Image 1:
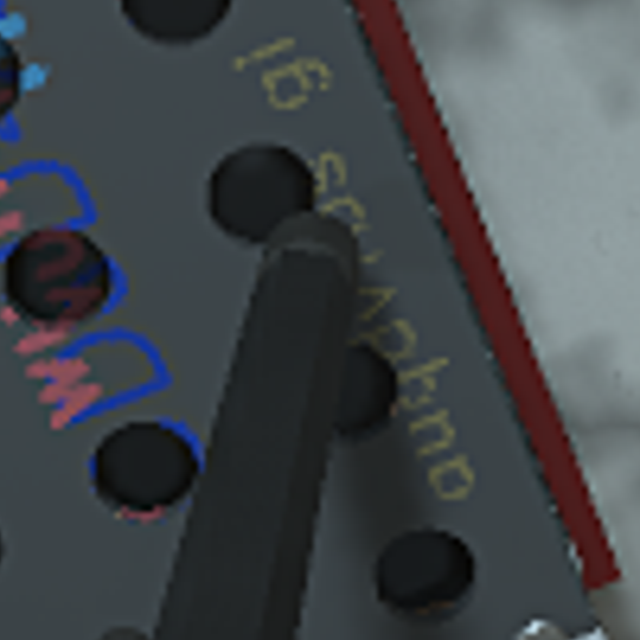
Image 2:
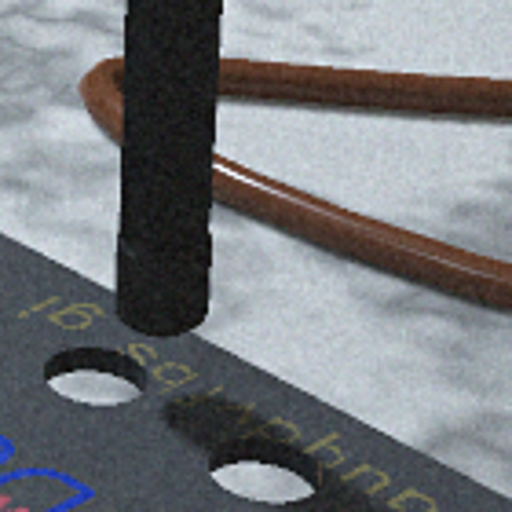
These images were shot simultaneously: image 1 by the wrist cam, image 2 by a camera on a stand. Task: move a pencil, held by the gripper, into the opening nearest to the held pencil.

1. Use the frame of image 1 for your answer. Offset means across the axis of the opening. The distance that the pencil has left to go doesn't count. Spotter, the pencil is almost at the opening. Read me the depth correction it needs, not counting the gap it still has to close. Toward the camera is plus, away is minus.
+3.2 mm

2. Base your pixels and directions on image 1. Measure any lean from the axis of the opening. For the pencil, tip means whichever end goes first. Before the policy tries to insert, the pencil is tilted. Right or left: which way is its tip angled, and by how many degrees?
Right, 7 degrees

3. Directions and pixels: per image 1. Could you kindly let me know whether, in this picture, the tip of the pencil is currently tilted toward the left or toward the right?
The tip is tilted toward the right.

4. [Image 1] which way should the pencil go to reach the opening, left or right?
left

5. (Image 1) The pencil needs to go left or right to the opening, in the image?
Left

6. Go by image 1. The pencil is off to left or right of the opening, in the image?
Right

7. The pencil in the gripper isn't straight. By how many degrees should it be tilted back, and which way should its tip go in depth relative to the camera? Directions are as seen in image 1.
2°, tip away from the camera

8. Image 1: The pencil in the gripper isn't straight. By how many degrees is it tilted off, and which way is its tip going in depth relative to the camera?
2°, tip toward the camera

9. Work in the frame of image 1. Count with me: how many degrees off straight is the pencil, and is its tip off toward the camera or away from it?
2 degrees, toward the camera.
